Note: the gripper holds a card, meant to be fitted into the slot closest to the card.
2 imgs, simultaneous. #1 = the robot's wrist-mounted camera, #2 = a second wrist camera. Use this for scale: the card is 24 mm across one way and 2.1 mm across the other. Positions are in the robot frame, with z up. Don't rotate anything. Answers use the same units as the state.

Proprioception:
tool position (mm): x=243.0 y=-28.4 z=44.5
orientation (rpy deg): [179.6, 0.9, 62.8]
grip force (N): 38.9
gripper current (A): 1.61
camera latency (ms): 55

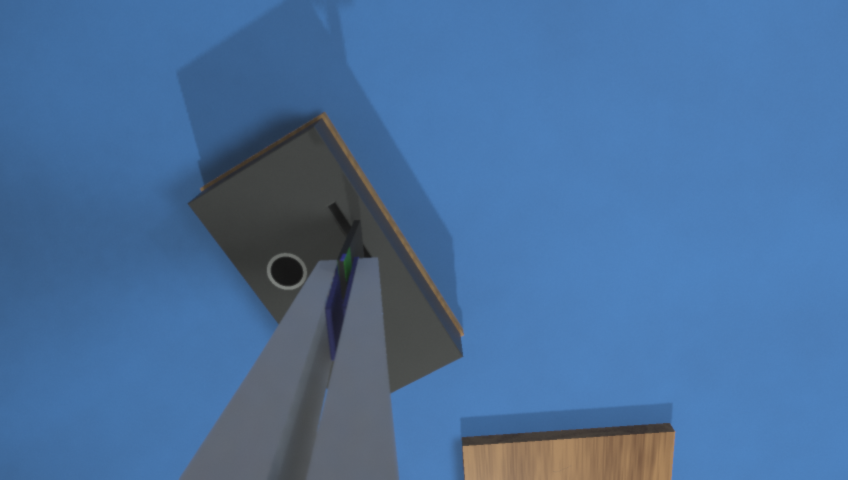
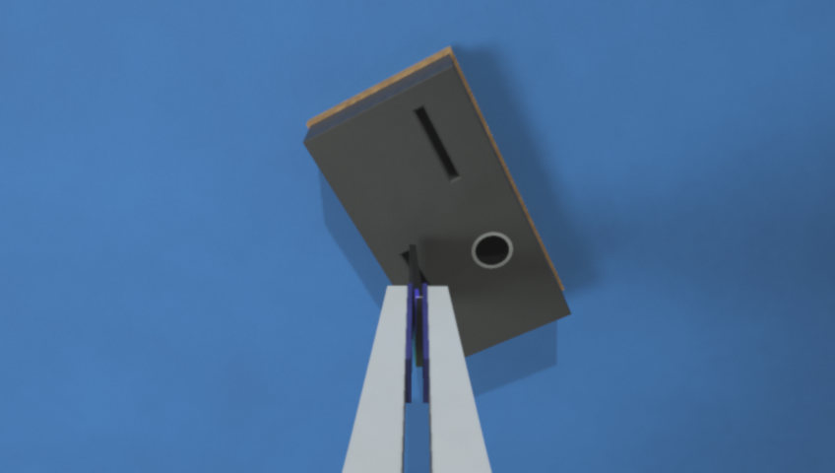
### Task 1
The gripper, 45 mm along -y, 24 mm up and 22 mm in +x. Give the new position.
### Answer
x=265.0 y=-73.4 z=68.5
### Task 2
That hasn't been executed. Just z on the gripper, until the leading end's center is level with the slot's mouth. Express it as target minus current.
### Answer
x=0.0 y=0.0 z=-4.8
